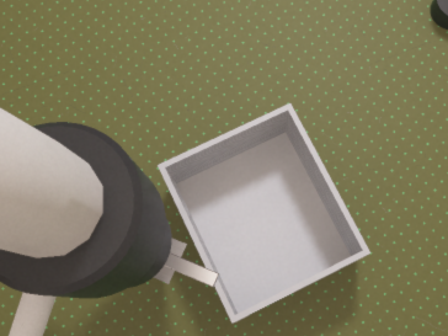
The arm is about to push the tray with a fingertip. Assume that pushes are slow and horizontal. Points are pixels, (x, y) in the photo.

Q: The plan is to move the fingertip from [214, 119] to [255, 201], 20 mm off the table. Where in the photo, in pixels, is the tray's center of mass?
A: [262, 216]

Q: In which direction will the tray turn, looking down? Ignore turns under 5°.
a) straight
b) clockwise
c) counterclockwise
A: a
